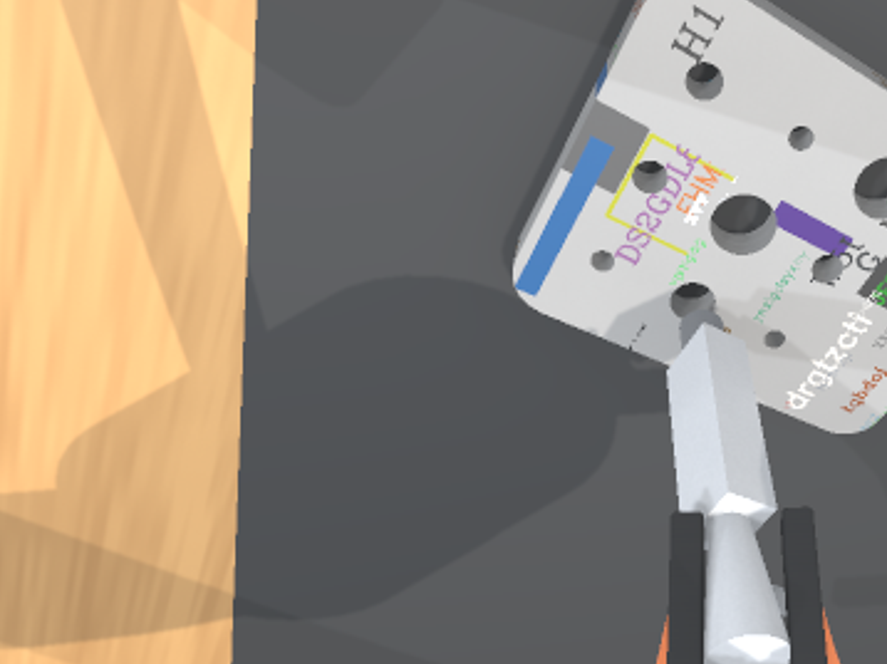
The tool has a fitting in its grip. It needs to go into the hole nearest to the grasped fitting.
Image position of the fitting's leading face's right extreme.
(722, 324)
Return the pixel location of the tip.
(701, 326)
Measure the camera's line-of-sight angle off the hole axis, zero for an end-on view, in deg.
34 deg
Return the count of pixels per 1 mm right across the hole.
4.9
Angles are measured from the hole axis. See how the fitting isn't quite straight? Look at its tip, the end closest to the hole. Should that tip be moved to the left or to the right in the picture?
Right
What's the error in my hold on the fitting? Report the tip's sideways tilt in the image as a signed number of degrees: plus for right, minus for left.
-2°
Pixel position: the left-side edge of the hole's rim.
(670, 303)
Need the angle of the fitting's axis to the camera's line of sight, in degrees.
38 deg
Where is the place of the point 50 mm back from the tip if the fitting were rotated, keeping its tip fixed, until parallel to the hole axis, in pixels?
(718, 506)
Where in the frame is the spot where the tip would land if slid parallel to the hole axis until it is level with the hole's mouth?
(700, 313)
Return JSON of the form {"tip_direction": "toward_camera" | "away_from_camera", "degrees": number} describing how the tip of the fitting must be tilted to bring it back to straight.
{"tip_direction": "away_from_camera", "degrees": 2}
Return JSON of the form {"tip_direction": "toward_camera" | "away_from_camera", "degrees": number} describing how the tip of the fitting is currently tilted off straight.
{"tip_direction": "toward_camera", "degrees": 2}
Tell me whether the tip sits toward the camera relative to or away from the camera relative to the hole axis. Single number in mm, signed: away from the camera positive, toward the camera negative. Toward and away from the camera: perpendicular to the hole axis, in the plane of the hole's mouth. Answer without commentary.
3.0
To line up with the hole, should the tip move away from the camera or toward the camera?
toward
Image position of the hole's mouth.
(692, 302)
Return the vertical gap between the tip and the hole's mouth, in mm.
4.5 mm
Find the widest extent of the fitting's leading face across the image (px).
42 px
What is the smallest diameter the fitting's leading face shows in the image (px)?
33 px
